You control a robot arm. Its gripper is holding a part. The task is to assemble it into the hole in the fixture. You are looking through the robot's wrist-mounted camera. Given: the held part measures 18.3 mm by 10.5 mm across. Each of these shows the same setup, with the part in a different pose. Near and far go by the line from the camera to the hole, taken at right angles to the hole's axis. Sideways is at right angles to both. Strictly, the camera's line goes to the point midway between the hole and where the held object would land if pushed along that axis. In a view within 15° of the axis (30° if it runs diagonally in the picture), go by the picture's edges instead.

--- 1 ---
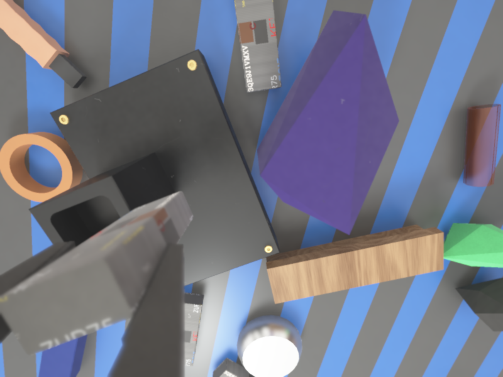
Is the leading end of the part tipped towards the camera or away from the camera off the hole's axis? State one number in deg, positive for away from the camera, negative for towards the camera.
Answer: 5
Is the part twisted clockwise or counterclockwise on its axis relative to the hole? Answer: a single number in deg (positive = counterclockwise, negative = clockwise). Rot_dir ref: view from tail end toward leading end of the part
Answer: 0
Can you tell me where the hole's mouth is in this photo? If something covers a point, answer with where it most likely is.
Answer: (88, 223)

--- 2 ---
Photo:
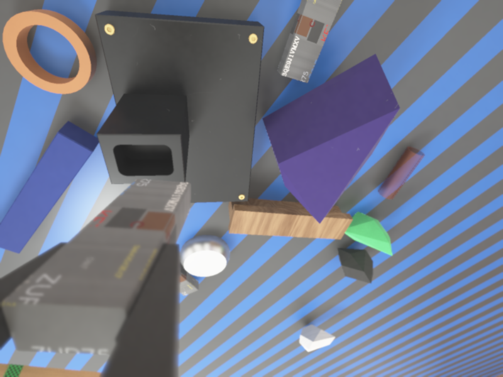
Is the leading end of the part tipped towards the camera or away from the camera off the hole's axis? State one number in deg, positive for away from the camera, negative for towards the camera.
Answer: 13
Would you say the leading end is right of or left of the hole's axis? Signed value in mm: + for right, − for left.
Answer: 9.8
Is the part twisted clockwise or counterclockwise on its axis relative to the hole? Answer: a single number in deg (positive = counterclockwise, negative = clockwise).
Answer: -2
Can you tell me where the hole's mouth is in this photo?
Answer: (144, 160)

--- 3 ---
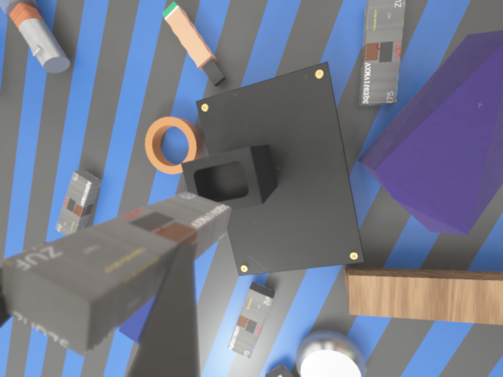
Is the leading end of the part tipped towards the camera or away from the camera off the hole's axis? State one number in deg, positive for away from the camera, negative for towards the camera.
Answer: -5
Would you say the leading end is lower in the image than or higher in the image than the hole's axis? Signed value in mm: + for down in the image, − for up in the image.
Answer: 7.1
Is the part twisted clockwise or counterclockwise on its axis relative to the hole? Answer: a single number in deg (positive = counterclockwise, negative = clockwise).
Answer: -28
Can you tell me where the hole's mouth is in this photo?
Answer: (220, 183)

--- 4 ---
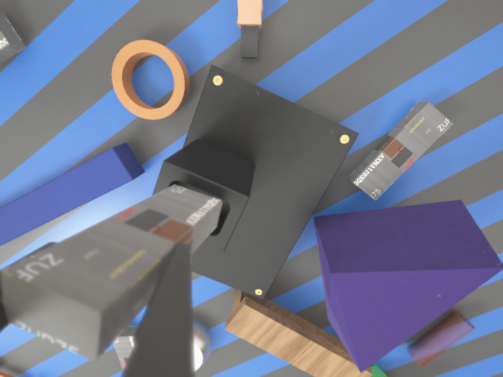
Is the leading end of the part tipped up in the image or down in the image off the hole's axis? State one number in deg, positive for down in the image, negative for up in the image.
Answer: 4
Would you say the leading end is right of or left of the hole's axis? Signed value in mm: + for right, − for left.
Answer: 1.6
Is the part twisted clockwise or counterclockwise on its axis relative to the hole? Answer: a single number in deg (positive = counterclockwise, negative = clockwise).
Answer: 9
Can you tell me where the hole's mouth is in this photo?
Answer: (195, 209)

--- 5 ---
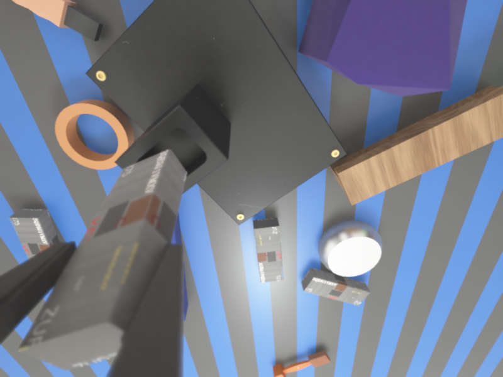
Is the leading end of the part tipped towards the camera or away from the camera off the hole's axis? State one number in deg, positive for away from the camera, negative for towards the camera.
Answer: -6
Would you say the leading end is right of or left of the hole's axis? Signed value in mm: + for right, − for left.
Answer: -3.0
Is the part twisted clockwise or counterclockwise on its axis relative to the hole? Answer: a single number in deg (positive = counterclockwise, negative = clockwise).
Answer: -15
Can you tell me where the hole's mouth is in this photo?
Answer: (171, 161)

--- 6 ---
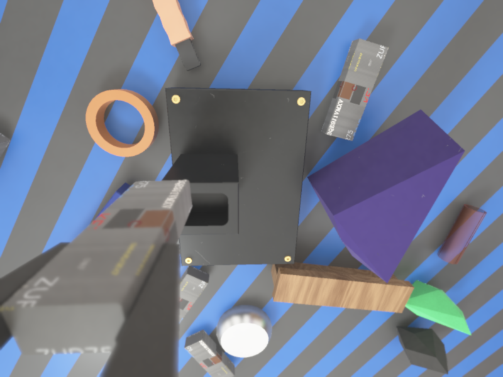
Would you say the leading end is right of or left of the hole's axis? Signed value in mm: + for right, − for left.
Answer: -15.1
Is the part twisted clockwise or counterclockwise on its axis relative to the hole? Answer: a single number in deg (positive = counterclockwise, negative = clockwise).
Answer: 2
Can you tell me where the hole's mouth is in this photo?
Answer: (201, 210)

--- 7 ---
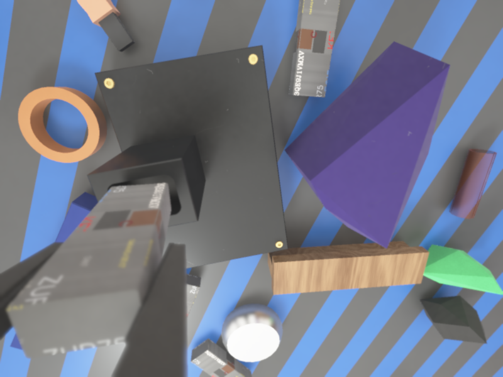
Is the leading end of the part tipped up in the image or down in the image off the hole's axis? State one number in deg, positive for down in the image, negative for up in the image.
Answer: 1
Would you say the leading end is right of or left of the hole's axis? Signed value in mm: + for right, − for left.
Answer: 0.5
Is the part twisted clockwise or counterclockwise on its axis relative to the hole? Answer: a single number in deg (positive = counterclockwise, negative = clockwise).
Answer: -9
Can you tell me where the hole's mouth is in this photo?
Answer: (145, 199)

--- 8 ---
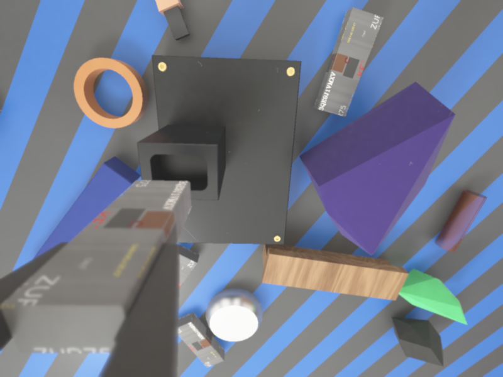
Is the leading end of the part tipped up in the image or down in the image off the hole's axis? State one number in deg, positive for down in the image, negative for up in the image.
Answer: 0
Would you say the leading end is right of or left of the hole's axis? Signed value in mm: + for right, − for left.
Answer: 0.0
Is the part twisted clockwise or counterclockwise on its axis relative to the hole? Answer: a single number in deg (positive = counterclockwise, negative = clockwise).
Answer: 0
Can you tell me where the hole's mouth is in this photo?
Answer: (179, 173)
